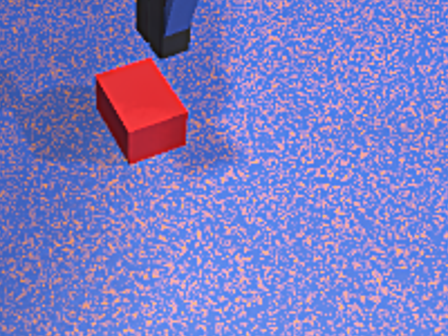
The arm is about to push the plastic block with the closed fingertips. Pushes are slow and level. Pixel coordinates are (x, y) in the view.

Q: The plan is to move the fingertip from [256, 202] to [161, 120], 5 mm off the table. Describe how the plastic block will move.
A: It slides, and turns counterclockwise by about 25° (seen from above).
